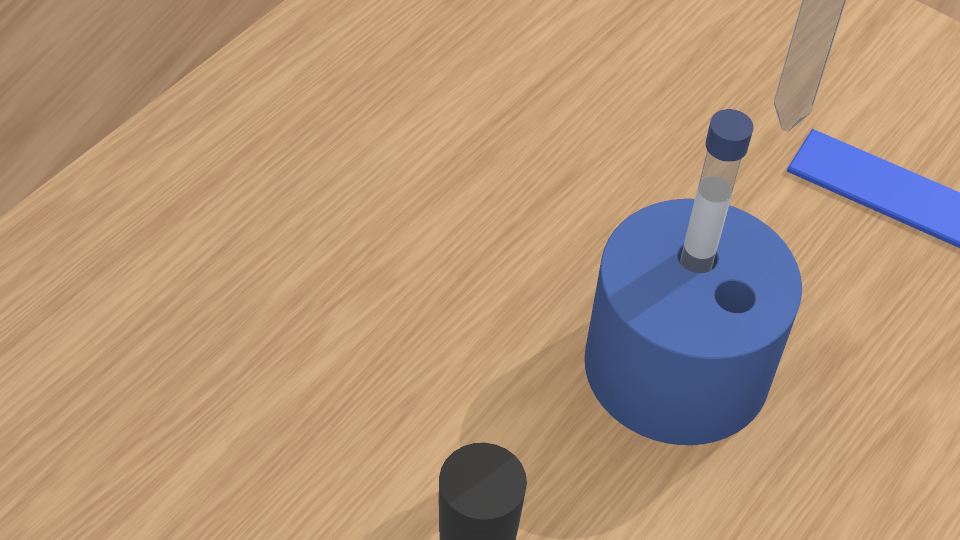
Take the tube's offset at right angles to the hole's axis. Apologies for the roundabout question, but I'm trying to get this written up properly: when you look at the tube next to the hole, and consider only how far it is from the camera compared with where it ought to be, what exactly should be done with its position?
Move it farther from the camera
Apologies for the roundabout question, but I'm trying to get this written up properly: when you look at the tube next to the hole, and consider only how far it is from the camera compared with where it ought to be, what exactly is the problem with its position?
It's too close to the camera
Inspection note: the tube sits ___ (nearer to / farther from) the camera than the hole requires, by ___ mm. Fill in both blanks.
Nearer to, 0.8 mm
